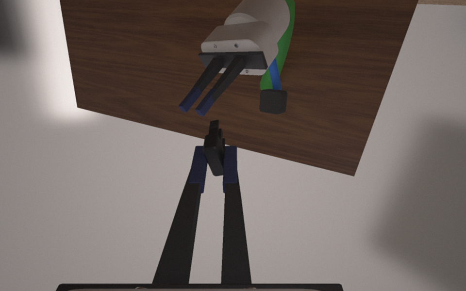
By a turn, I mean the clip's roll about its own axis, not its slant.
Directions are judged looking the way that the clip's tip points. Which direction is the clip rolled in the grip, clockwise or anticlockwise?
Anticlockwise
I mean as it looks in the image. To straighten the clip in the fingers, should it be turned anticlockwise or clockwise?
Clockwise
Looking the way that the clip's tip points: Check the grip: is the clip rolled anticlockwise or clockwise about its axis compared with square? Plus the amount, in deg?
Anticlockwise, 14°
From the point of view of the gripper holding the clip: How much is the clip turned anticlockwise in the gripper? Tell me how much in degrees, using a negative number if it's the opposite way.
+14
